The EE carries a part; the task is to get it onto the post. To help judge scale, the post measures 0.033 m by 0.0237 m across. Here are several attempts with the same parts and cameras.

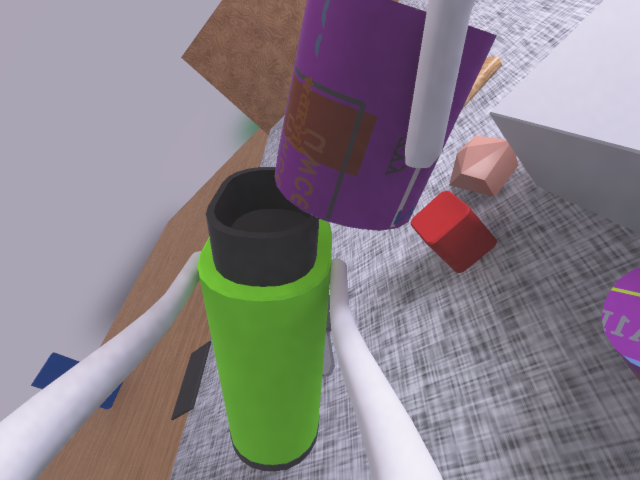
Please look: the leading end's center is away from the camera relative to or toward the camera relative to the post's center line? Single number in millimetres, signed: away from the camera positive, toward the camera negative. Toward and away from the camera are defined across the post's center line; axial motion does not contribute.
-2.7

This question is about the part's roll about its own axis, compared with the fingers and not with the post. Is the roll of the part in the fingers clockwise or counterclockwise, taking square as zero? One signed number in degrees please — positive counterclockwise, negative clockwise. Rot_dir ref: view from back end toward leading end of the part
-13
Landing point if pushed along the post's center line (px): (339, 204)
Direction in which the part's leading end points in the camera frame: [-0.25, 0.79, 0.56]

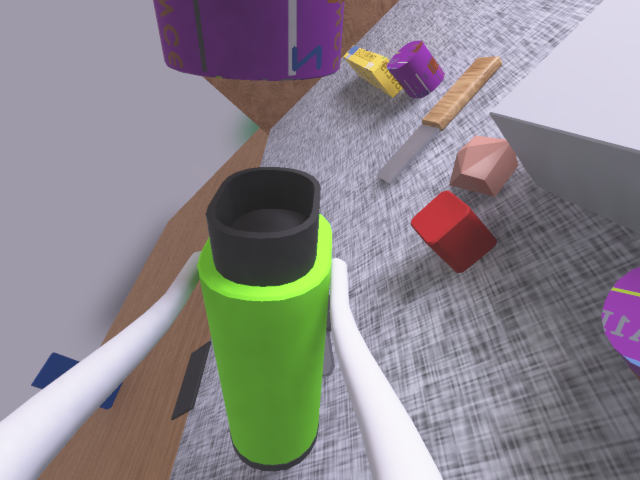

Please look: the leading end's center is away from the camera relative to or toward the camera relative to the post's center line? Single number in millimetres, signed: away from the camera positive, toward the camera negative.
0.0
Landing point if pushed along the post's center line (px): (267, 196)
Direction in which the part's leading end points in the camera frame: [-0.05, 0.82, 0.57]

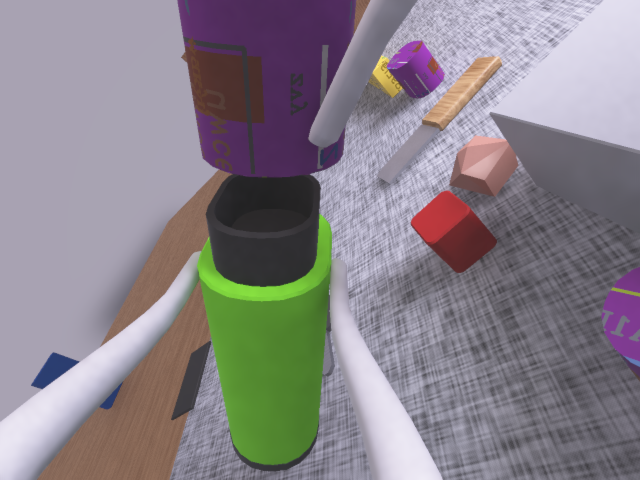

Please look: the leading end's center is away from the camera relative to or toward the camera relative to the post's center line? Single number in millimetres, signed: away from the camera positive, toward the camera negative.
3.7

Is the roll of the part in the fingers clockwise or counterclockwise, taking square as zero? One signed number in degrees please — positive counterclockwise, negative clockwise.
-20
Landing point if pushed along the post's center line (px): (273, 188)
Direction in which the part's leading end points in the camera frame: [-0.05, 0.82, 0.57]

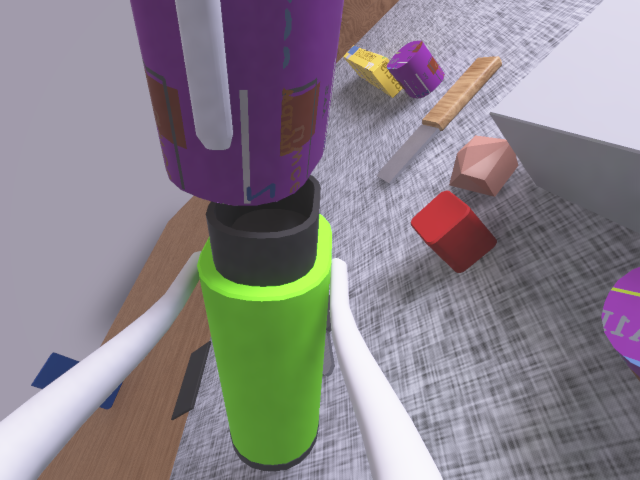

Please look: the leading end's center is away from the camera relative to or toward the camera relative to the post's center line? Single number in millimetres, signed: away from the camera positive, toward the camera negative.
2.8

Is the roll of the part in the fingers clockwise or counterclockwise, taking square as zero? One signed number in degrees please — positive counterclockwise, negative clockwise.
-15
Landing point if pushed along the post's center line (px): (254, 191)
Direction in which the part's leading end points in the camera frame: [-0.12, 0.74, 0.66]

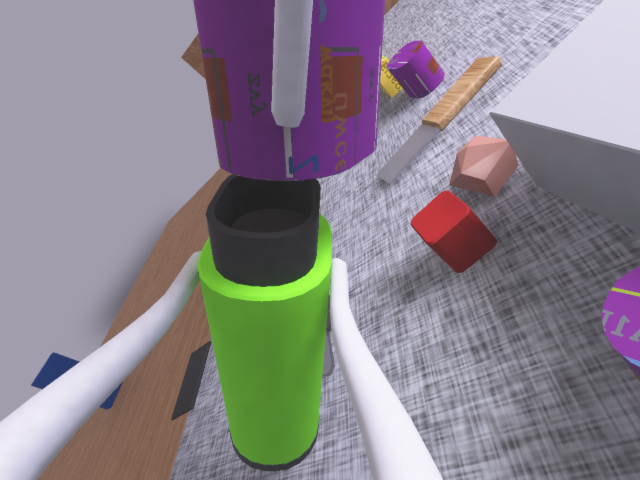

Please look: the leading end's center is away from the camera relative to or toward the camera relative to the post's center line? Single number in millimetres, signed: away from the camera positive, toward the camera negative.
1.9

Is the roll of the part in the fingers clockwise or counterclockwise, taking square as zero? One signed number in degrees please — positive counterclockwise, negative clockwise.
-25
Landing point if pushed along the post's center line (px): (301, 192)
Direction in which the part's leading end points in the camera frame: [0.01, 0.88, 0.47]

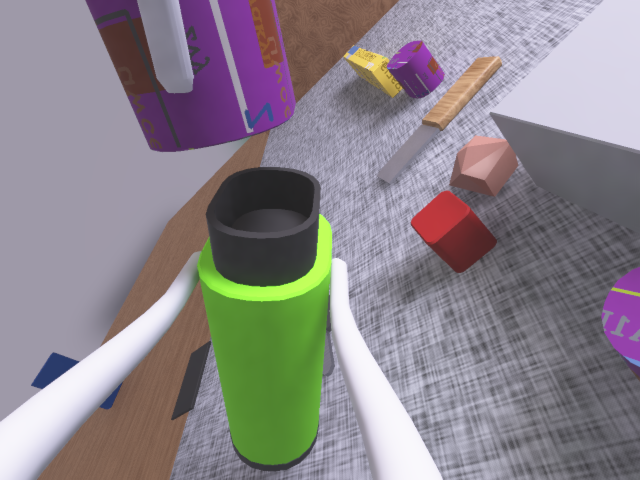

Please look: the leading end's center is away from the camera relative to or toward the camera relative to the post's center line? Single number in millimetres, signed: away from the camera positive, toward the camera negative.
5.4

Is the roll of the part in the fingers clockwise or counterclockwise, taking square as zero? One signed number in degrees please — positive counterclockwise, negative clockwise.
0
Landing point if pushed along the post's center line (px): (235, 187)
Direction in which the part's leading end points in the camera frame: [0.17, 0.85, 0.50]

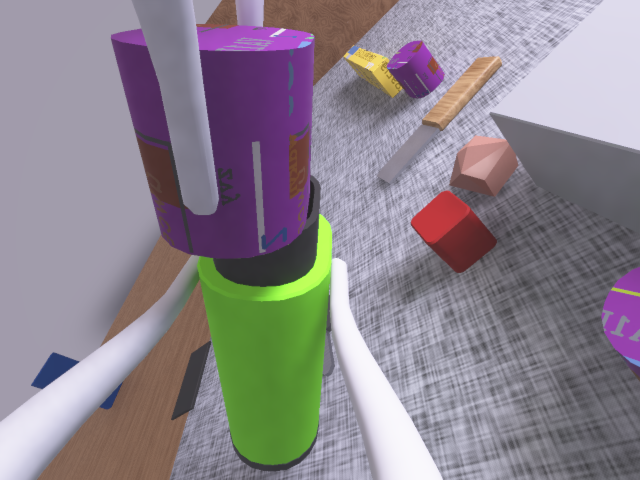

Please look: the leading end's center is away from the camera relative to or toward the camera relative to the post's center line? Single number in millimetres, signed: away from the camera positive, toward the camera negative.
-3.6

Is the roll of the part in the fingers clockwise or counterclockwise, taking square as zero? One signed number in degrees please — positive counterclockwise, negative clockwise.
0
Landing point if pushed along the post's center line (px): (242, 205)
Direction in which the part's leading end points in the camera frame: [-0.05, 0.82, 0.57]

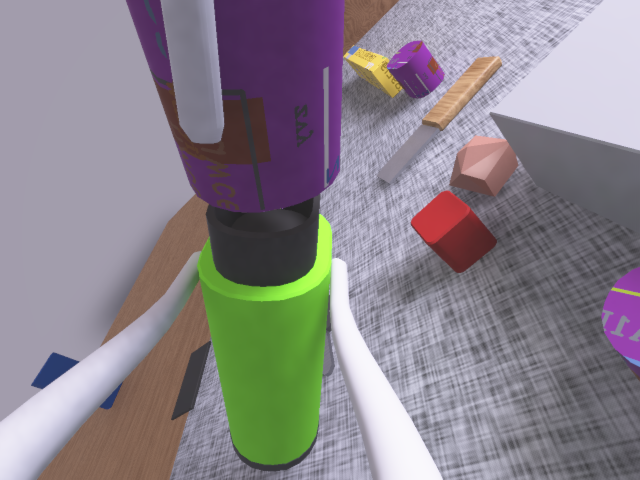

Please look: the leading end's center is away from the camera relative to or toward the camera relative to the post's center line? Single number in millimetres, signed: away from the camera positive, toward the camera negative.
-2.9

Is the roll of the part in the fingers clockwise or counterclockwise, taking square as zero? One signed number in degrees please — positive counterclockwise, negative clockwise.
26
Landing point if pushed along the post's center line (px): (260, 203)
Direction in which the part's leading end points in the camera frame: [0.00, 0.70, 0.71]
